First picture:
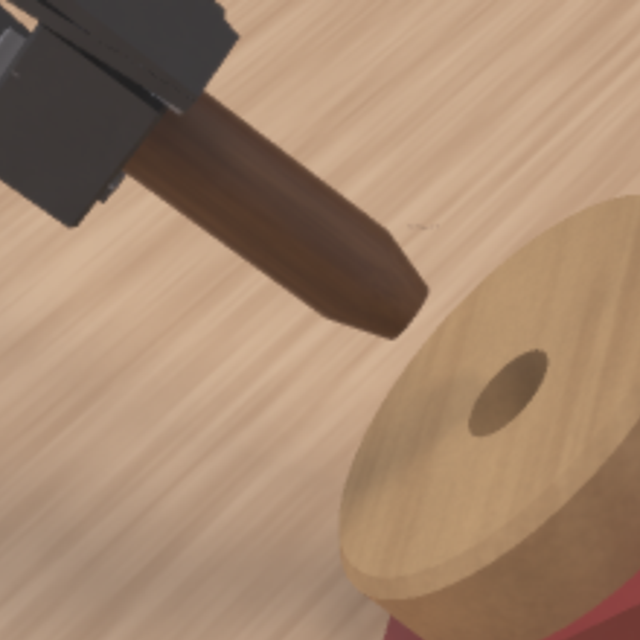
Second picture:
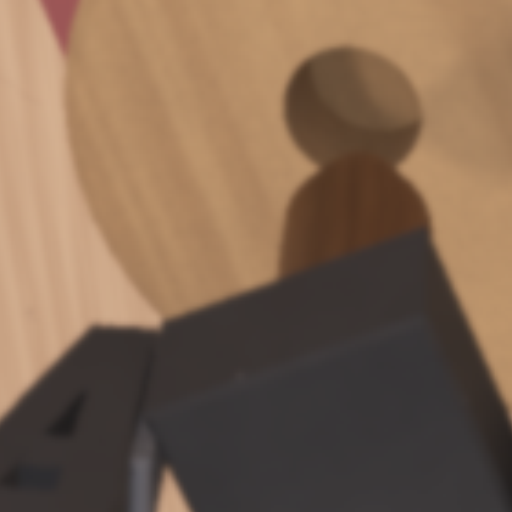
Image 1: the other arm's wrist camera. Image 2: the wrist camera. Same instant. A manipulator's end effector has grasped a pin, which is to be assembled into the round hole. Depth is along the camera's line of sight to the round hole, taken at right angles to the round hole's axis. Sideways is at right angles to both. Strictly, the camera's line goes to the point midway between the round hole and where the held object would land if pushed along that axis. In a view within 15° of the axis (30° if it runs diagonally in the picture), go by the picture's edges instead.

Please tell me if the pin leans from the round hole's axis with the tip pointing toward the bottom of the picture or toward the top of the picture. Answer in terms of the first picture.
Up
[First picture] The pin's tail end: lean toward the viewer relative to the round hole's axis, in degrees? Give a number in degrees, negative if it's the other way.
-9
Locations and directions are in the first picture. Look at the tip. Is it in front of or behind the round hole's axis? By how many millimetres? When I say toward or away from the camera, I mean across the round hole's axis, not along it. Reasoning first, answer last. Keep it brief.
The first picture: tip at [409, 314], round hole at [507, 393]
The second picture: tip at [359, 191], round hole at [351, 112]
Let g be the gap along the axis, d the offset away from the first picture's camera, and s the offset downward in the first picture
s ≈ 0.6 mm
In the first picture it looks 12.9 mm out along the axis: 0.92 g + 0.39 d = 12.9
In the second picture it looks 3.4 mm across the axis (right is positive): 1.0 d + 0.04 s = 3.4
Solving: g = 12.6 mm, d = 3.4 mm
Answer: Behind, 3.4 mm
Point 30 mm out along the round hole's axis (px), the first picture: [293, 202]
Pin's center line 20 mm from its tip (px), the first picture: [247, 192]
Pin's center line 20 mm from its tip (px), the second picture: [352, 312]
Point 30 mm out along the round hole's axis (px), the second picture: [264, 274]
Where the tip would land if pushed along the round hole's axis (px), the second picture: [391, 128]
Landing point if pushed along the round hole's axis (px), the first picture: [494, 389]
